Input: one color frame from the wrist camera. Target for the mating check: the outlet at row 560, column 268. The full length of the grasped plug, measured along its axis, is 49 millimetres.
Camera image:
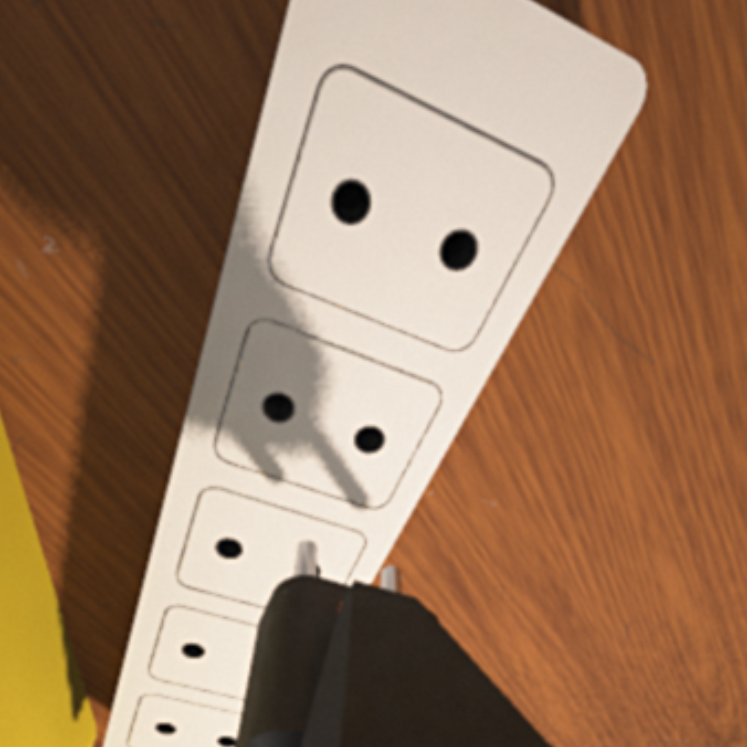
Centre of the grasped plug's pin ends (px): (350, 558)
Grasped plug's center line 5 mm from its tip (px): (349, 576)
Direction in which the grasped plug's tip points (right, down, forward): [0.03, -0.64, 0.77]
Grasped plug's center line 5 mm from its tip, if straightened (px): (350, 574)
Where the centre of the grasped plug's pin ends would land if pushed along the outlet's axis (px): (349, 534)
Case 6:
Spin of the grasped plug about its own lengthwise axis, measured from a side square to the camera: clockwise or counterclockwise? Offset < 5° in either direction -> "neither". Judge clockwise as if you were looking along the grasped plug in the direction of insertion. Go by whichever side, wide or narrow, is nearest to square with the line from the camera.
Clockwise
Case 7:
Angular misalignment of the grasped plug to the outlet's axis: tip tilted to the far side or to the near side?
Near side
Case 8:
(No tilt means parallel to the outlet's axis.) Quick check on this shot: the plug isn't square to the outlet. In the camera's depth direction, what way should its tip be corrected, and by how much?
Away from the camera, 4°
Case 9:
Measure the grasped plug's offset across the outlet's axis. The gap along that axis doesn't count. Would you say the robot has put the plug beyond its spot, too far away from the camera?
No
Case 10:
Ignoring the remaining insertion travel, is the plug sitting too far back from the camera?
No.
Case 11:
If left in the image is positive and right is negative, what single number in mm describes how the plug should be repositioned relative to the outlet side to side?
+17.9 mm
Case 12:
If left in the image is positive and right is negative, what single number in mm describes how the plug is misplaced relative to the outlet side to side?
-17.9 mm
